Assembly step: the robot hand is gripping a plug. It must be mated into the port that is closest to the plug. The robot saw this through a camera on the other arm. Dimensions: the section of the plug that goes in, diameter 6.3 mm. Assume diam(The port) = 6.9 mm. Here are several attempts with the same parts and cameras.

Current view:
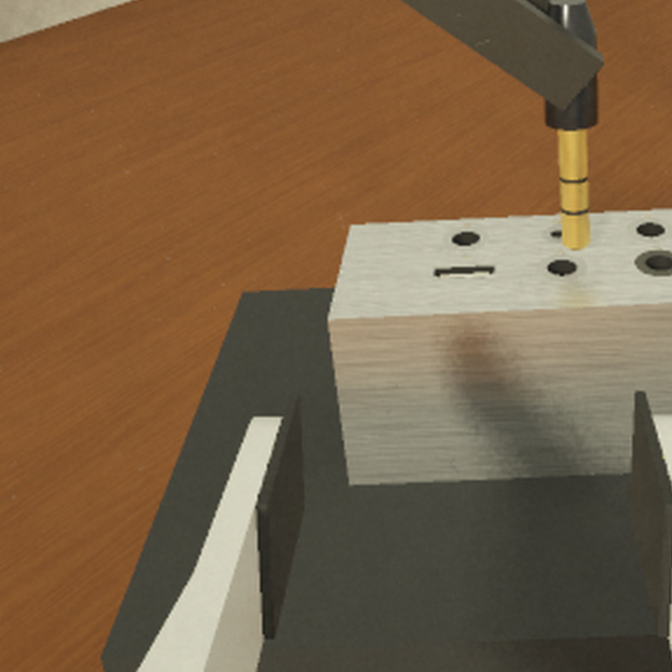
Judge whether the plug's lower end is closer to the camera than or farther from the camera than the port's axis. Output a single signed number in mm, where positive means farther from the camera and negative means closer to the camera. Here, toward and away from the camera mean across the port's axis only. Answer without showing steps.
0.0
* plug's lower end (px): (576, 246)

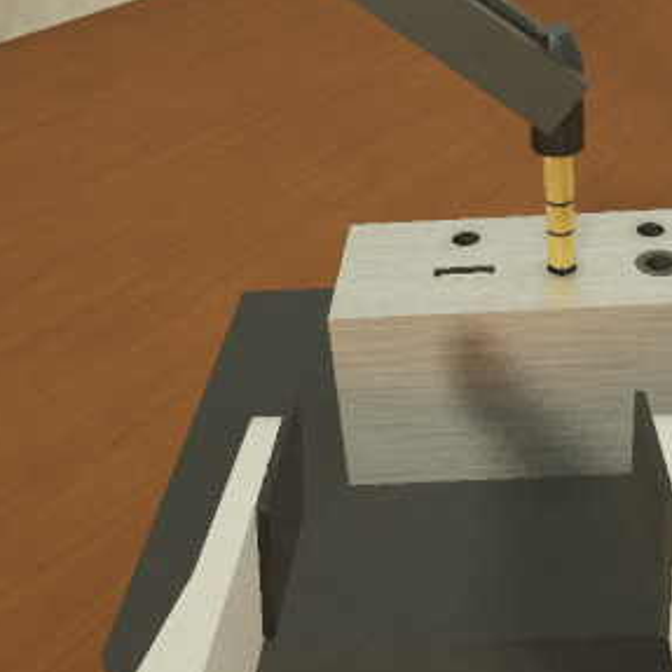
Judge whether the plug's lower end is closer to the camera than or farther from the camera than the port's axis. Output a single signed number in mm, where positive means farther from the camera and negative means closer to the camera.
0.0
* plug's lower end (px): (561, 264)

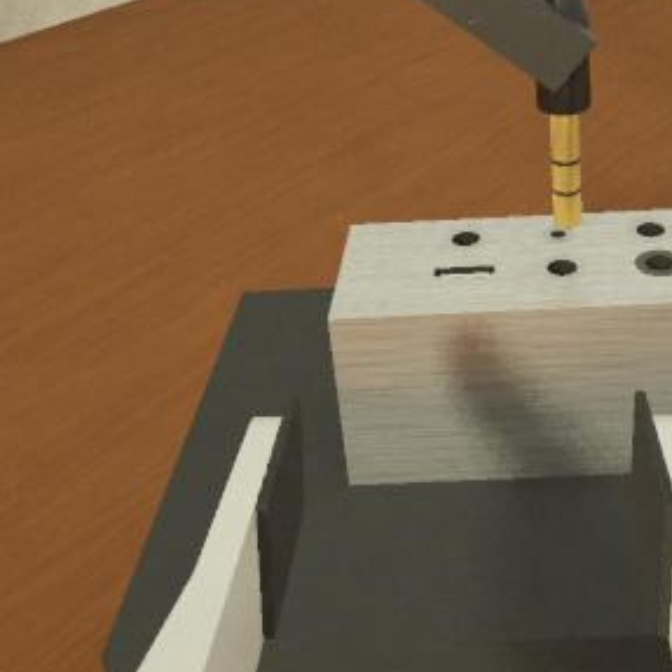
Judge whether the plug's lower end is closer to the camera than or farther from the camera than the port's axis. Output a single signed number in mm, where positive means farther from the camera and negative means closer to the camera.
+1.9
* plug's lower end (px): (567, 224)

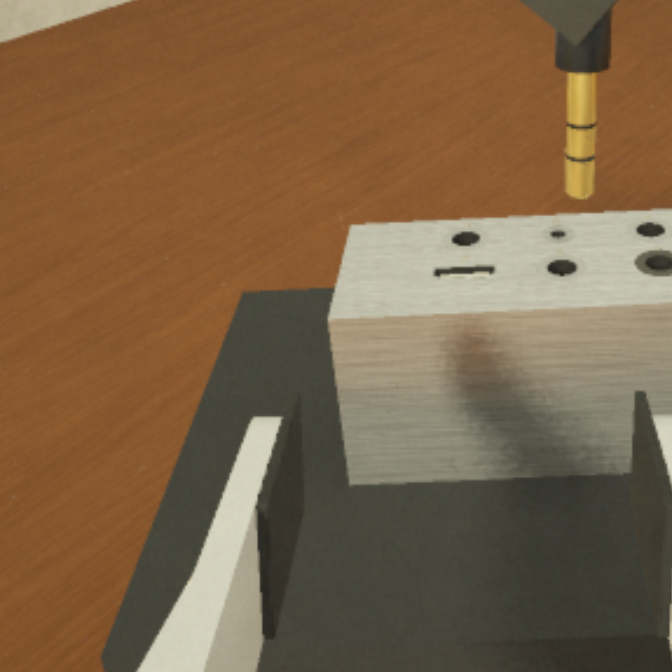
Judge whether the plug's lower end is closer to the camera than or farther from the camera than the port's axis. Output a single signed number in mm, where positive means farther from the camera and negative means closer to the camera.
-0.8
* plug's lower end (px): (579, 194)
